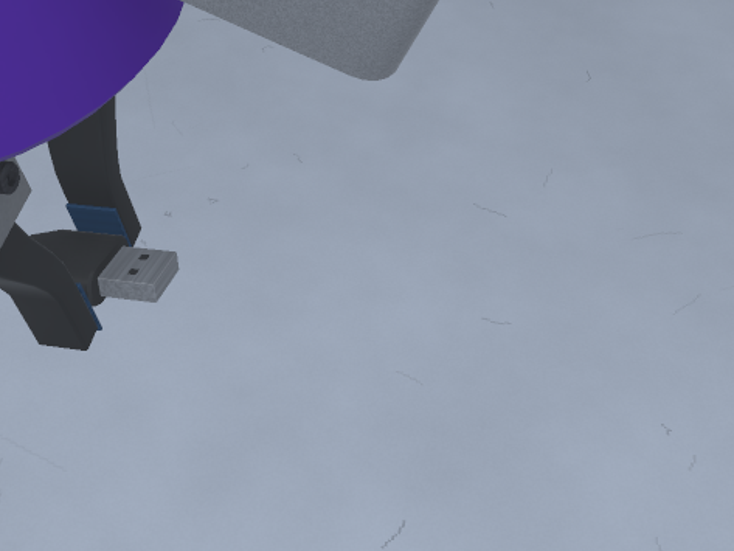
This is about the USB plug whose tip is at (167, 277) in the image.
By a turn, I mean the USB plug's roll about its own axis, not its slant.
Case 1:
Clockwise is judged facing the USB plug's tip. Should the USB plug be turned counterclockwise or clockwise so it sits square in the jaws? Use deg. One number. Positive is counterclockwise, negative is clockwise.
19
